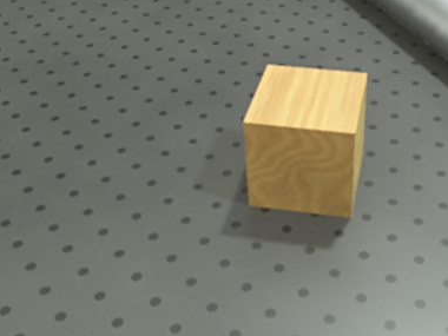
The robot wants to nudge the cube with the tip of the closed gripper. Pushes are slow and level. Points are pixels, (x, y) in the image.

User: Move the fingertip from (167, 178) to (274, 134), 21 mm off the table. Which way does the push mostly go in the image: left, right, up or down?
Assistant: right

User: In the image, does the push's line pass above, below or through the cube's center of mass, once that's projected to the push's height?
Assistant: Through it

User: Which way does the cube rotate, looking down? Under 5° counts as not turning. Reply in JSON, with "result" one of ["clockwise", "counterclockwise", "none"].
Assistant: {"result": "none"}
